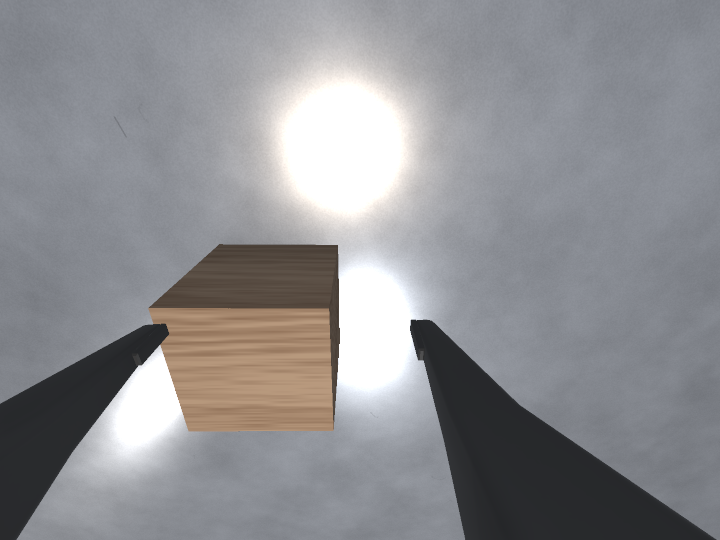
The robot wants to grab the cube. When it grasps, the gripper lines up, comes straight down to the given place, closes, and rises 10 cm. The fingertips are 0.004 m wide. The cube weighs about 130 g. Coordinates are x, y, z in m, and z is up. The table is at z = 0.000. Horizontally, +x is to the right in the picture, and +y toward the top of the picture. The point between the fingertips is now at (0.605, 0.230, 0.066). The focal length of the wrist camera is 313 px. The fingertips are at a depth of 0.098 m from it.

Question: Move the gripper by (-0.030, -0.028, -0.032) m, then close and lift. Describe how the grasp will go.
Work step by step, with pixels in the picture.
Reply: Open fingertips: (156, 338) and (327, 335)
Their height above the table: 0.035 m
Way in: a finger hits the cube at (322, 371).
Answer: A finger hits the cube on the way in.
